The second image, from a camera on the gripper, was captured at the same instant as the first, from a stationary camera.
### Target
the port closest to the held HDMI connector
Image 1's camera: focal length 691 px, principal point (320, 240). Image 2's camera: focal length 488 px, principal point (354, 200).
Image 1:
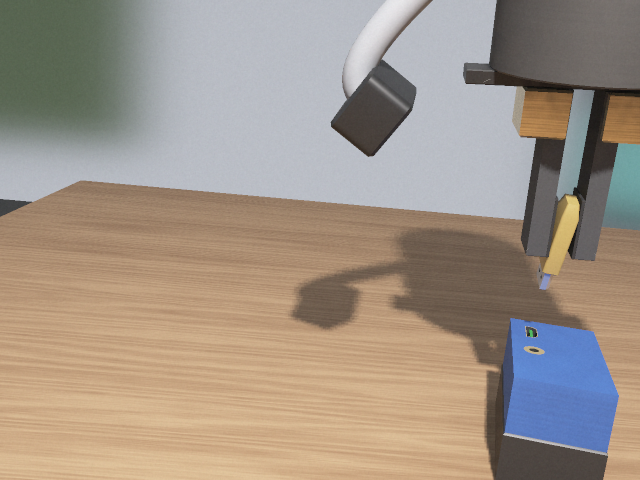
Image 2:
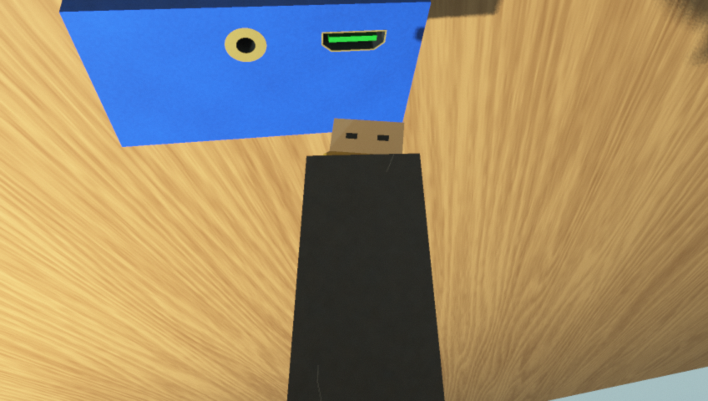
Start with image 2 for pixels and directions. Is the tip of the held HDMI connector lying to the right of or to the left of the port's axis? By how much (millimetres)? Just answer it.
1.4 mm left

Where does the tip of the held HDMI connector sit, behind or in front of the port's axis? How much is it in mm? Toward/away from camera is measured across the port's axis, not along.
0.5 mm behind

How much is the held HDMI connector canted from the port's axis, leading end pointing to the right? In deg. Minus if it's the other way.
16

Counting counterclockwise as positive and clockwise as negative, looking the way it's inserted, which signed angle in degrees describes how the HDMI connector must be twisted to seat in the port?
-6°
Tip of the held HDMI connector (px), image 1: (542, 282)
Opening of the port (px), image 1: (531, 332)
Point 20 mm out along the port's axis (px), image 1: (538, 292)
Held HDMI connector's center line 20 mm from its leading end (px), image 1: (555, 245)
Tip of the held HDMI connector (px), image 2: (369, 126)
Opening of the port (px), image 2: (353, 41)
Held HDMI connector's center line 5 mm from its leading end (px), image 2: (367, 146)
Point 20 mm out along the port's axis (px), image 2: (369, 102)
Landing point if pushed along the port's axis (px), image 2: (348, 44)
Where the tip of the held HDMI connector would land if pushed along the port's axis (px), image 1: (533, 333)
